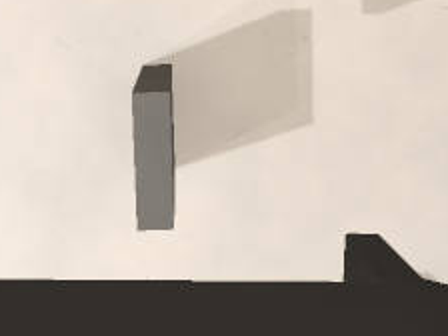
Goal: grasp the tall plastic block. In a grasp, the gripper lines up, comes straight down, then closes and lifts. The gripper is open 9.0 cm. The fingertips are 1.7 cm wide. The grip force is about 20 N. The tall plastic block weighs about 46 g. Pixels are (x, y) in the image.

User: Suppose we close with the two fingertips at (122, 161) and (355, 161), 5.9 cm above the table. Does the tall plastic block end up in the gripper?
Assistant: No
